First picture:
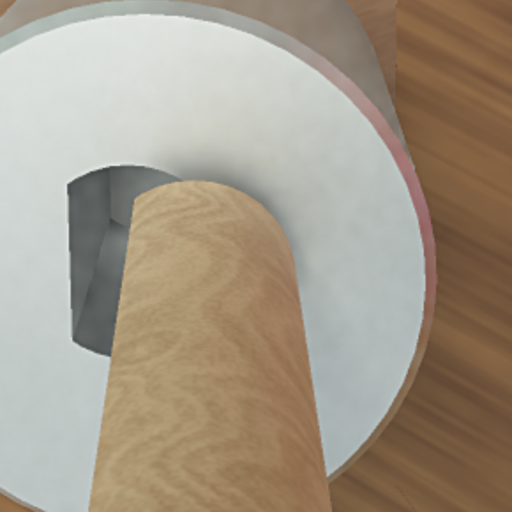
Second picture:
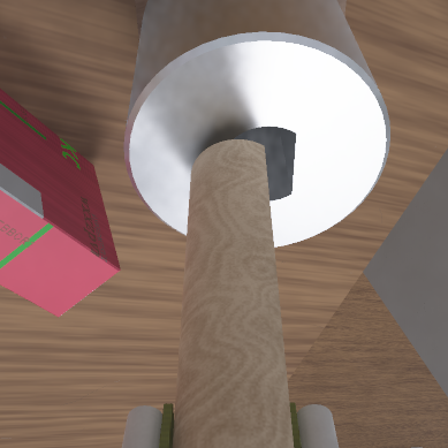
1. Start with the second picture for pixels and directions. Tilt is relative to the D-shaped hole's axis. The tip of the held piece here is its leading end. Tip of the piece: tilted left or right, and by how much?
Right by 2°

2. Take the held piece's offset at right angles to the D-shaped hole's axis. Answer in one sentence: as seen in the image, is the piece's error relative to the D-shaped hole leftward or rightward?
Its error is leftward.

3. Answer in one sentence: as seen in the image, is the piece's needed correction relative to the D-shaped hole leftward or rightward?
Its needed correction is rightward.
